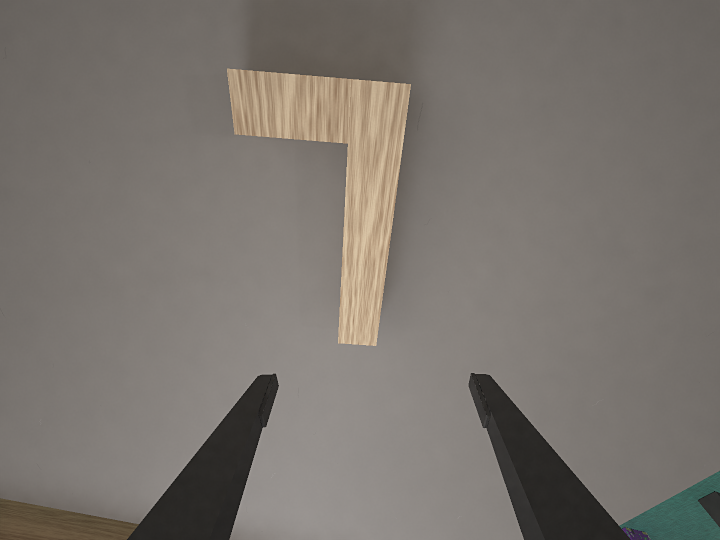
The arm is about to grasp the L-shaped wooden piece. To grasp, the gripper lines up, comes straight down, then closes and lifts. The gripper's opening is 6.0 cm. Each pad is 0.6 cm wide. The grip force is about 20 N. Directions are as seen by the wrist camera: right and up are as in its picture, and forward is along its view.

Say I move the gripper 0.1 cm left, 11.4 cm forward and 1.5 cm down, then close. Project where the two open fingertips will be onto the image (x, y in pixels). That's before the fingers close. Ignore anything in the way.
[321, 340] and [407, 340]

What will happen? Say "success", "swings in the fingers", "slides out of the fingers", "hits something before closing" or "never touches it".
never touches it
